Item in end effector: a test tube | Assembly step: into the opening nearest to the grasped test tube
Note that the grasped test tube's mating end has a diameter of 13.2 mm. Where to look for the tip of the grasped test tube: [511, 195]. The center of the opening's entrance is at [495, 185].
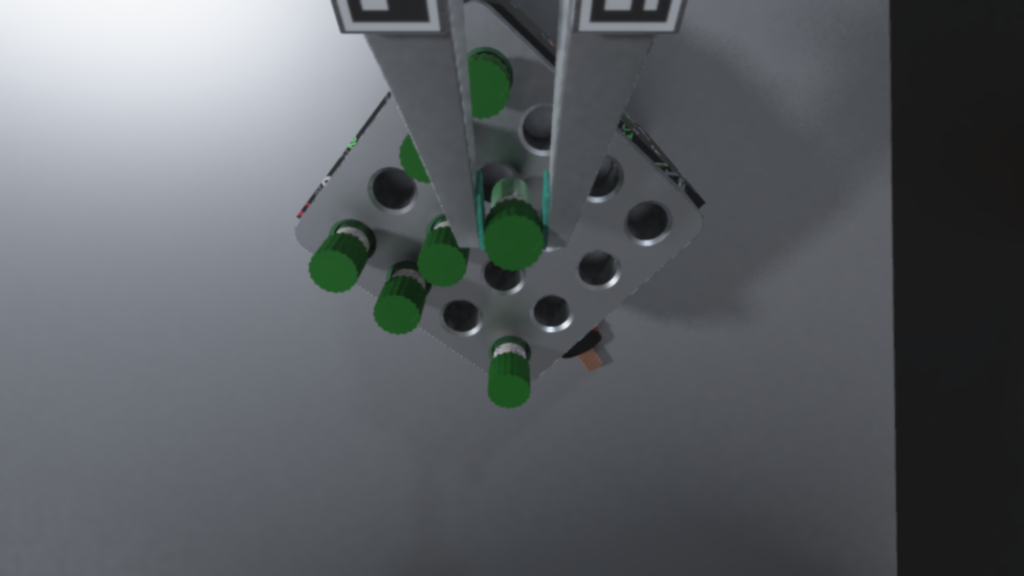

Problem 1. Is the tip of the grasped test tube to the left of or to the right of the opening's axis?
Right

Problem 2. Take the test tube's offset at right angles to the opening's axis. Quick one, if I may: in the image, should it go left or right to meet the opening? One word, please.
left

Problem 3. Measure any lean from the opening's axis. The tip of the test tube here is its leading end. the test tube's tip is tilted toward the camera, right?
no

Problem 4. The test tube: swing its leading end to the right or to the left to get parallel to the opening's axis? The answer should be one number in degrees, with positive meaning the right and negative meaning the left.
1
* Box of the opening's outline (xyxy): [474, 164, 516, 204]
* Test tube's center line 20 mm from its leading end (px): [512, 214]
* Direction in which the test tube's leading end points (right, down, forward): [-0.03, -0.43, 0.90]
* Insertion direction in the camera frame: [0.00, -0.48, 0.88]
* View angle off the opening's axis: 19 deg
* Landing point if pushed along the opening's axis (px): [511, 187]
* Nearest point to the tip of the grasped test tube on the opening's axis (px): [494, 193]
